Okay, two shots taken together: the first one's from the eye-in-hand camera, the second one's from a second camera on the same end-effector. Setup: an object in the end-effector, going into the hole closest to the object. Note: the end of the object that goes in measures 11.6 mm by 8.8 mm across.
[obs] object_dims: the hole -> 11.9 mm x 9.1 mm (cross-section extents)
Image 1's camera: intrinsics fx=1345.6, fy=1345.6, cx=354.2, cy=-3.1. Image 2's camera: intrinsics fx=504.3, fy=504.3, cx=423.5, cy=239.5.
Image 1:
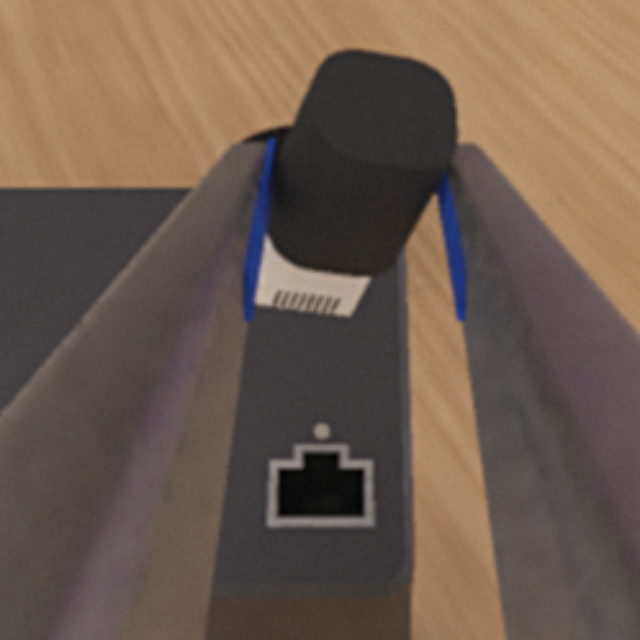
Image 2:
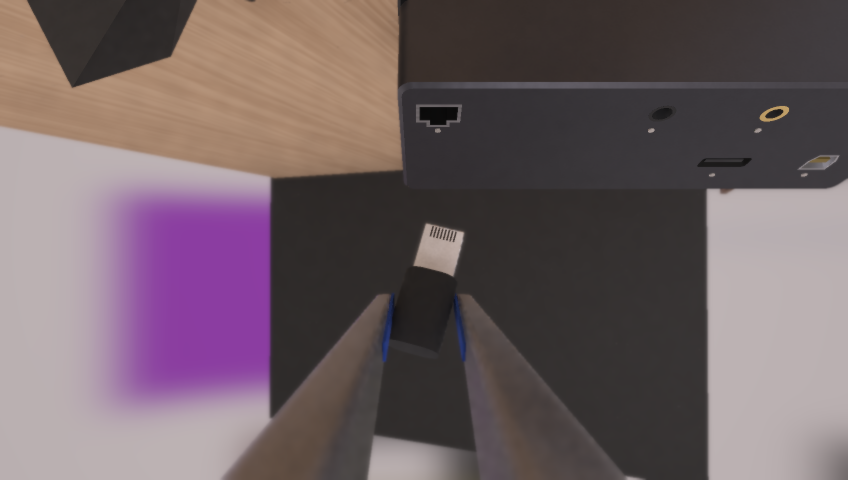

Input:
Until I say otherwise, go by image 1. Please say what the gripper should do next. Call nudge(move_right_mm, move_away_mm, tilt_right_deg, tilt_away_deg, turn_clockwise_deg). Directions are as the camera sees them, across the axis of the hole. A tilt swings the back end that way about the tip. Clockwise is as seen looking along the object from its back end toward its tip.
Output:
nudge(1.0, -11.0, -15, 1, 0)
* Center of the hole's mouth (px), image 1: [320, 492]
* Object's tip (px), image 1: [302, 285]
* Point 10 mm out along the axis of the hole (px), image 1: [319, 461]
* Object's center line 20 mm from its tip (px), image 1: [344, 196]
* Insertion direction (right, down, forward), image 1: [0.00, 0.67, 0.74]
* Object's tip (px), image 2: [444, 232]
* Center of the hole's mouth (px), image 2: [438, 113]
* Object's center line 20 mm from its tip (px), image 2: [427, 293]
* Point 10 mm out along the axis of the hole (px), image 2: [438, 140]
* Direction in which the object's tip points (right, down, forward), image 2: [0.26, -0.89, 0.38]
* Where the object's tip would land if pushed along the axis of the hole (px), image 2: [442, 134]
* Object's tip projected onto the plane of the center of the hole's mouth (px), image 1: [309, 414]

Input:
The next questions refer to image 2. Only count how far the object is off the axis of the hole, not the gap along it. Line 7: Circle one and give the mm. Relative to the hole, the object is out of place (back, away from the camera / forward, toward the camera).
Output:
Back, away from the camera, 11.0 mm

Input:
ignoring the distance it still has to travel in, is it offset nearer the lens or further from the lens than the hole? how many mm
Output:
further from the lens, 11.0 mm
